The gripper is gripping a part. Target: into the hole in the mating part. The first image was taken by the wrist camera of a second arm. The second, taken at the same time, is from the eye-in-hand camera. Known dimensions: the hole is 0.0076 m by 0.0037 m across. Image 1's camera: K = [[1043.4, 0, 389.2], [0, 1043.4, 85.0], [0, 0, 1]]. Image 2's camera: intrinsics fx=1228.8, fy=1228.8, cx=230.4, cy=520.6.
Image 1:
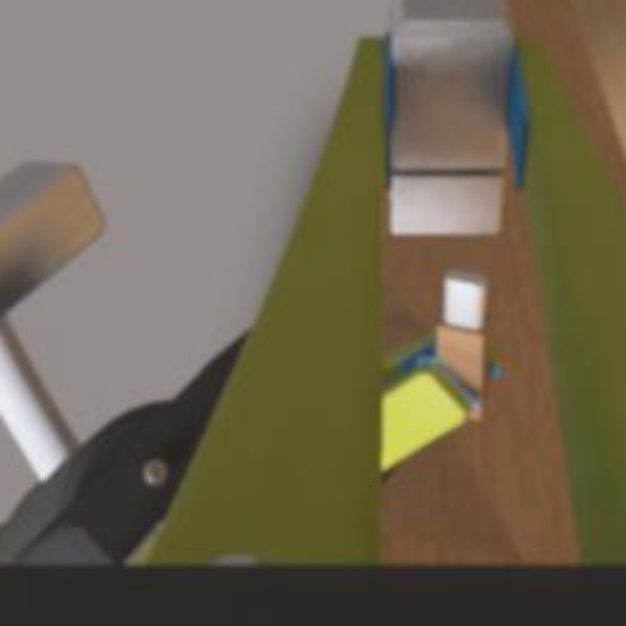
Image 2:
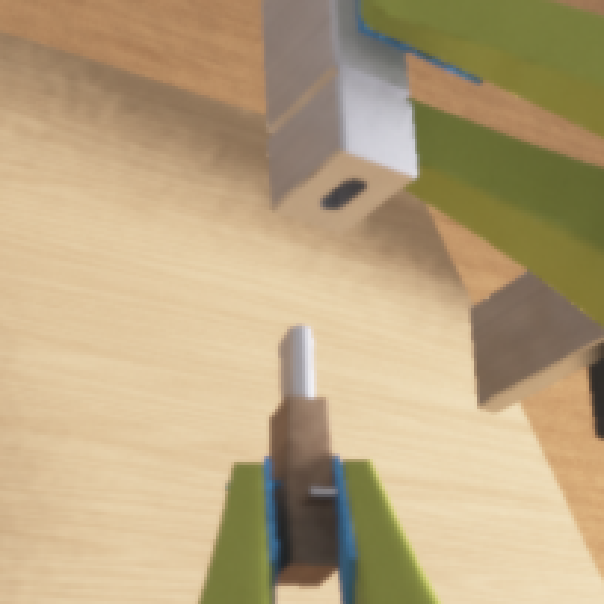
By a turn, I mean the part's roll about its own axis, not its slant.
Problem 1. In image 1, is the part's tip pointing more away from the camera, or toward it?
toward

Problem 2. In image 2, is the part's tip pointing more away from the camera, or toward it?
away

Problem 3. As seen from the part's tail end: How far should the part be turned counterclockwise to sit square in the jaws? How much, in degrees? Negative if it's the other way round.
14

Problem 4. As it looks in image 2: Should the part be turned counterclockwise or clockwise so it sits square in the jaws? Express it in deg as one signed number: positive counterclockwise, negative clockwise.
14
